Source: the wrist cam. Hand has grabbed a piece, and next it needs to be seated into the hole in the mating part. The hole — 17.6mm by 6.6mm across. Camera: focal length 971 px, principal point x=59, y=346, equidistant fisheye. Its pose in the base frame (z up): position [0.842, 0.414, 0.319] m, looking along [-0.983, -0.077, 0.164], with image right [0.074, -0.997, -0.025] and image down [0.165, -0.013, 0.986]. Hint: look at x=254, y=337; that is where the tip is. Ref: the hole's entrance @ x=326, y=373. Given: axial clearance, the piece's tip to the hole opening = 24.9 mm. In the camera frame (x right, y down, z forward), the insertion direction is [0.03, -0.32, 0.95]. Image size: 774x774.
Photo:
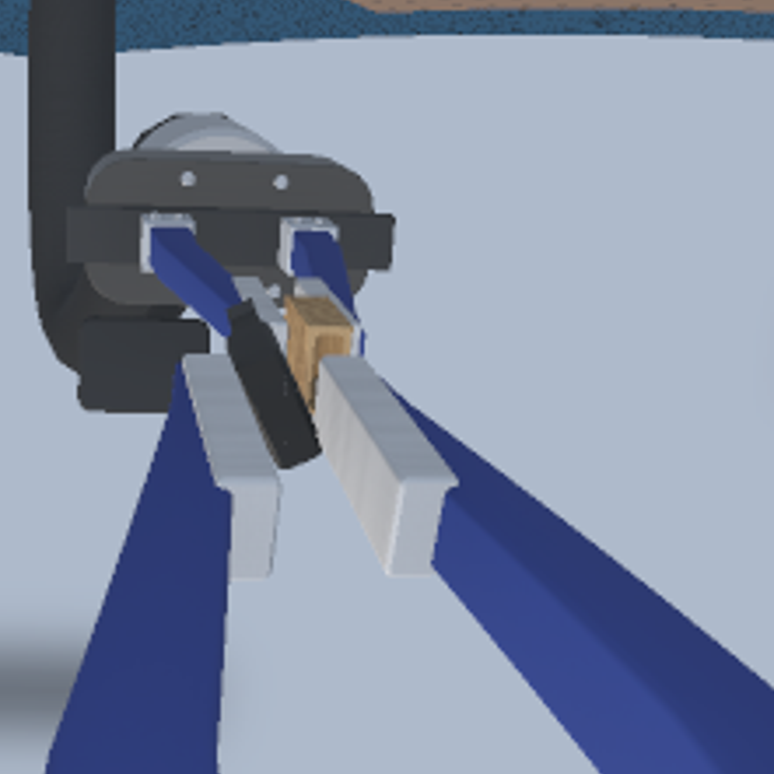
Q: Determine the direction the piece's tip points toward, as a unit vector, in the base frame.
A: [-0.97, -0.15, -0.17]
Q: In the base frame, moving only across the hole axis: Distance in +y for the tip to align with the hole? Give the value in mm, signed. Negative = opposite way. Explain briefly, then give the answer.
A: Move right ≈ 21.3 mm, along [0.10, -0.99, -0.02]
Move down in the image ≈ 16.1 mm, along [-0.16, -0.04, 0.99]
y: 21.3 × -0.99 + 16.1 × -0.04 = -21.7 mm
So: -21.7
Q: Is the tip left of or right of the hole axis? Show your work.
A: Tip at x=254, y=337, hole at x=326, y=373
Gap along the axis ≈ 24.9 mm
Pushed straight in, it lands at x=235, y=300
Its miss has a component of 96.3 px left
Scale that way ≈ 4.53 px/mm
Offset = 96.3 / 4.53 = 21.3 mm
So: left
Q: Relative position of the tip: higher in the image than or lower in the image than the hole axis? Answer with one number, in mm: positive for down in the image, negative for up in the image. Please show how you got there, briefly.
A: Tip at x=254, y=337, hole at x=326, y=373
Gap along the axis ≈ 24.9 mm
Pushed straight in, it lands at x=235, y=300
Its miss has a component of 71.5 px up in the image
Scale that way ≈ 4.45 px/mm
Offset = 71.5 / 4.45 = 16.1 mm
So: -16.1
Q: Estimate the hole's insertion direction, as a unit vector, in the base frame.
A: [-0.98, -0.10, -0.16]
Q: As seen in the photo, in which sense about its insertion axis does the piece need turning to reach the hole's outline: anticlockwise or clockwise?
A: clockwise
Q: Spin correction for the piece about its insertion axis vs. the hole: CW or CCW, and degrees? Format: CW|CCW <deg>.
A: CW 28
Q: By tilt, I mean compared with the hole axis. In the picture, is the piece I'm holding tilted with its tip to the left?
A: No
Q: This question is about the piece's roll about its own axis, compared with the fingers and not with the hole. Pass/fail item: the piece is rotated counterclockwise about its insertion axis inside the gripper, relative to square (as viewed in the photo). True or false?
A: True
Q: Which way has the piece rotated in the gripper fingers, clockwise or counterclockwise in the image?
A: Counterclockwise
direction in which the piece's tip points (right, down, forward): [0.08, -0.33, 0.94]
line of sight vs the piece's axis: 20 degrees
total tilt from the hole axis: 3 degrees
